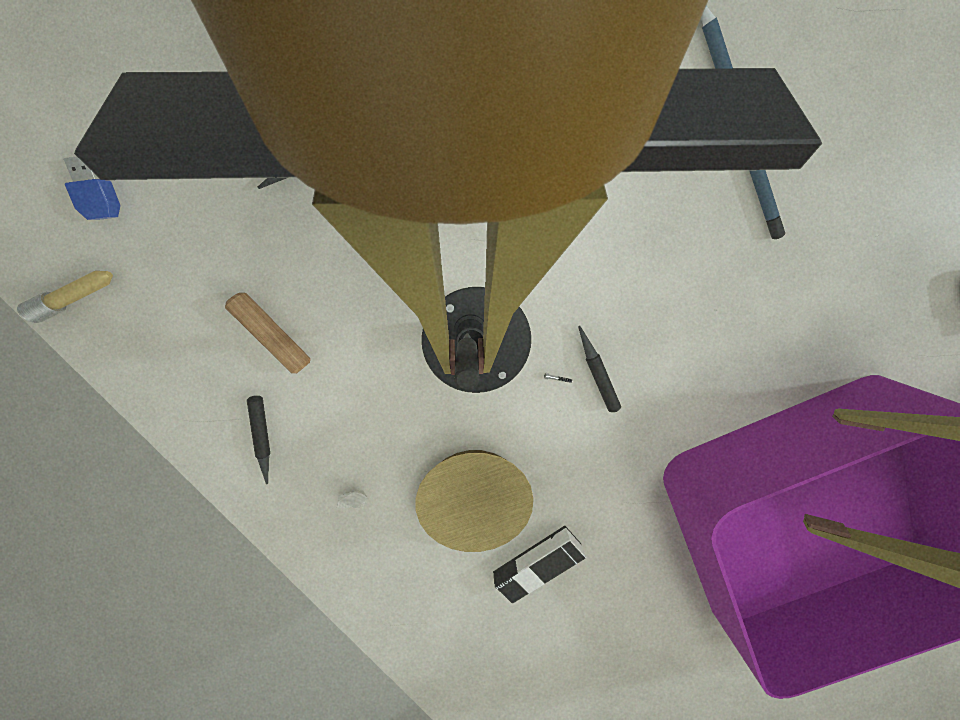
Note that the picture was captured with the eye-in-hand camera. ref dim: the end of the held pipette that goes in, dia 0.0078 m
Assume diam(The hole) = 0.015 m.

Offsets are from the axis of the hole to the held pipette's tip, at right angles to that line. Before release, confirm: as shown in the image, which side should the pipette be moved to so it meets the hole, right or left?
Right
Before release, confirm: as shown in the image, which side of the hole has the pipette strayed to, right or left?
Left
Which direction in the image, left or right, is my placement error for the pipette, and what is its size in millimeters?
Left, 2.5 mm
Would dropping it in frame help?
Yes
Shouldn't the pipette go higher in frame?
No
